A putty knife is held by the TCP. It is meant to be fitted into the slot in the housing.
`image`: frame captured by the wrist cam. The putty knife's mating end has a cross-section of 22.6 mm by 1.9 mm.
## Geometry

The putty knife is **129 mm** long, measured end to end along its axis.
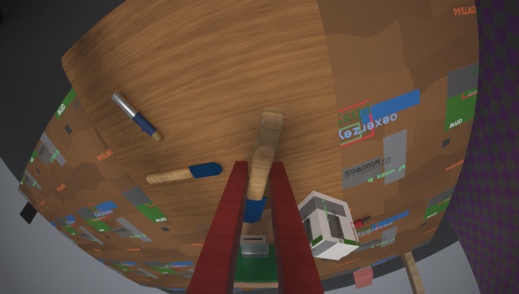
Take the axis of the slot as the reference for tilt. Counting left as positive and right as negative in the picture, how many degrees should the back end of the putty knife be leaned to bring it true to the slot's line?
12.2°
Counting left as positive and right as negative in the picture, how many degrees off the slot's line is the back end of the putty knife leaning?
-12.2°
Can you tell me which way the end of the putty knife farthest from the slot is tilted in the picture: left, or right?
Right
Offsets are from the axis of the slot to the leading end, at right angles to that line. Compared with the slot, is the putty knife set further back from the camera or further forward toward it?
Further forward
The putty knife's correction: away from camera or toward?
Away from the camera.
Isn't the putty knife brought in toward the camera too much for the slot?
Yes
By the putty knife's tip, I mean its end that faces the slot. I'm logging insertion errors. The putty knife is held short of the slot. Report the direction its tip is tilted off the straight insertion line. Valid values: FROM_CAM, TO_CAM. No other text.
FROM_CAM
